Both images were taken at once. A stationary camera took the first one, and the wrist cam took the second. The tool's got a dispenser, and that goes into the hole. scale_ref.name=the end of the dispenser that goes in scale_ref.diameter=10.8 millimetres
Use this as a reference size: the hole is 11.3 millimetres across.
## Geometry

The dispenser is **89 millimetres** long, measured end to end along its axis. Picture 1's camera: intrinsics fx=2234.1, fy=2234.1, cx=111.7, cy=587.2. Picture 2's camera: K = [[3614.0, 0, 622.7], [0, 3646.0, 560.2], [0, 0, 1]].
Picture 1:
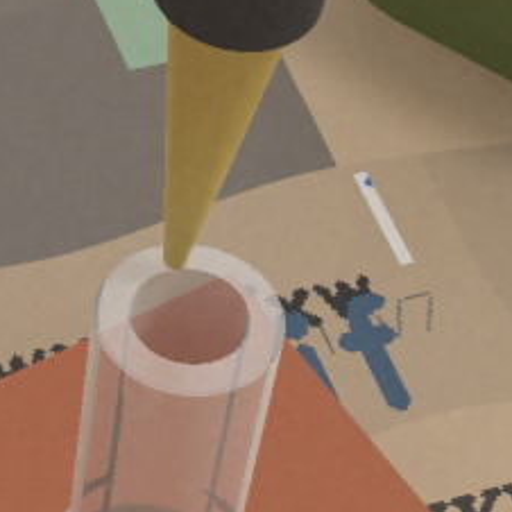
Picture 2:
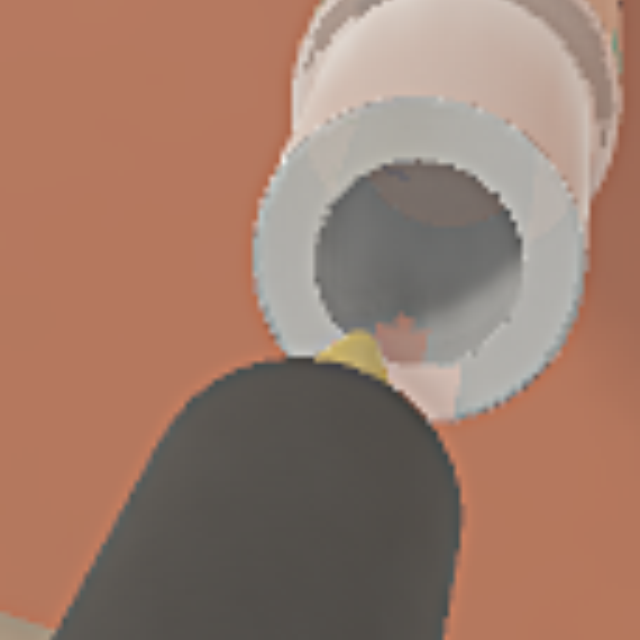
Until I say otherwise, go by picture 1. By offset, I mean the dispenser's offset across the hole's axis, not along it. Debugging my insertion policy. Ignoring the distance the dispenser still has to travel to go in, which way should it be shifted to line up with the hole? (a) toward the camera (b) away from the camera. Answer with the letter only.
a
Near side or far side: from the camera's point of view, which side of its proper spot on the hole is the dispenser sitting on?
Far side
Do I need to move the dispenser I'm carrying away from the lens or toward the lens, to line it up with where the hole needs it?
I need to move it toward the lens.
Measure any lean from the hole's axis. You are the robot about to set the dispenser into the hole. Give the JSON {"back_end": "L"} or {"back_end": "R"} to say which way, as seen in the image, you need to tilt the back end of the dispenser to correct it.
{"back_end": "L"}
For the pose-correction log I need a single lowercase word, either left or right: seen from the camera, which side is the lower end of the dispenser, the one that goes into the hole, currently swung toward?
left
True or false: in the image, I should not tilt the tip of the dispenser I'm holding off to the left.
True
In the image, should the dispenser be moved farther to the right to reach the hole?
Yes
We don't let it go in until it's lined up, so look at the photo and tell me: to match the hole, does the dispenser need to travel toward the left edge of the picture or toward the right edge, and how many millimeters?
Toward the right edge, 2 mm
